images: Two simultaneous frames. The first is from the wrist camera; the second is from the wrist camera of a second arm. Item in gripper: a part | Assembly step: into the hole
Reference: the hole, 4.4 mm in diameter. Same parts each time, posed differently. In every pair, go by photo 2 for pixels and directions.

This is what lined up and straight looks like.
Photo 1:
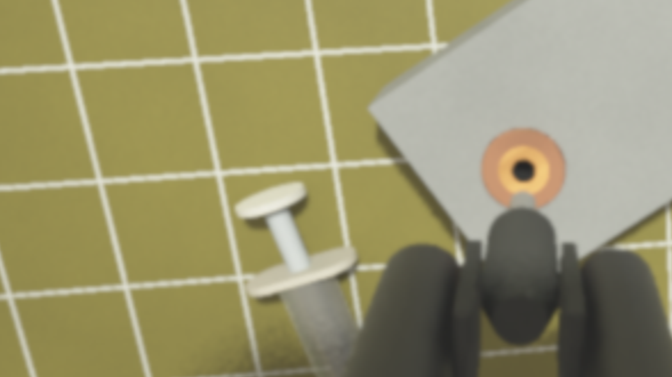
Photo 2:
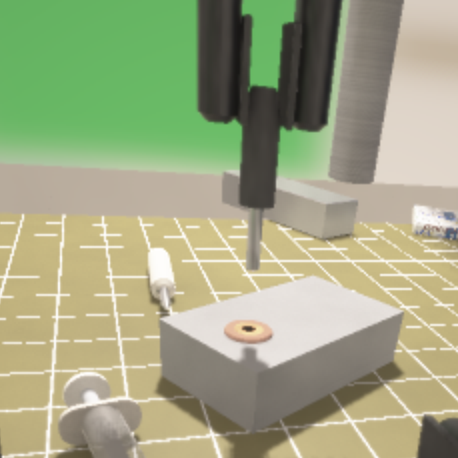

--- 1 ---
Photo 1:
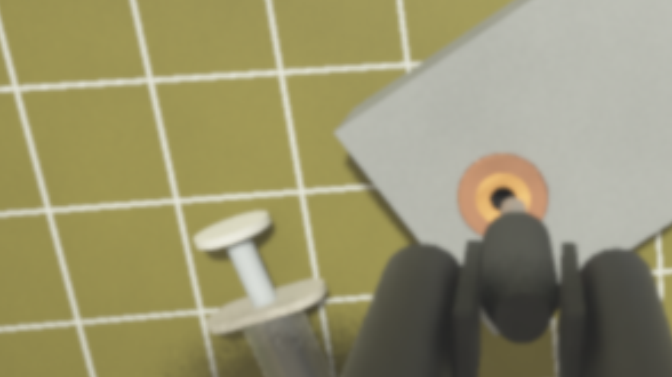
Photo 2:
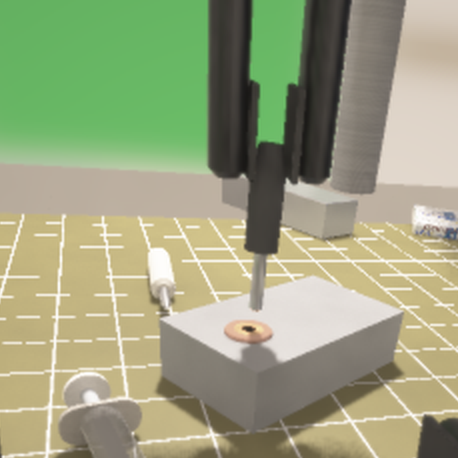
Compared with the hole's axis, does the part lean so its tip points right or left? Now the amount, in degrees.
left, 1°

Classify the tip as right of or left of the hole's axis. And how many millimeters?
right, 1.7 mm

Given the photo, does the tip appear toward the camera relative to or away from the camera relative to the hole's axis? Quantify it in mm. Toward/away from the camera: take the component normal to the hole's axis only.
away, 0.6 mm

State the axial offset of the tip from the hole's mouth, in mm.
6.2 mm

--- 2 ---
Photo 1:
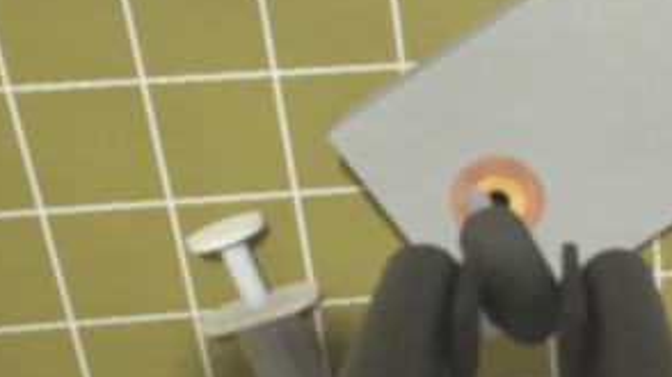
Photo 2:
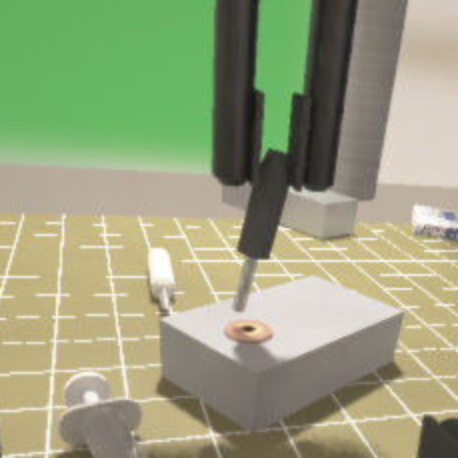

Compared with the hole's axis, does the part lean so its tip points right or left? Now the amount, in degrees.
left, 11°

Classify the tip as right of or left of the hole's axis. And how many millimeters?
left, 3.6 mm

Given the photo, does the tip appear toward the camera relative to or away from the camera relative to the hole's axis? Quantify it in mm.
away, 1.5 mm

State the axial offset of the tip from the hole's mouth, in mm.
5.0 mm
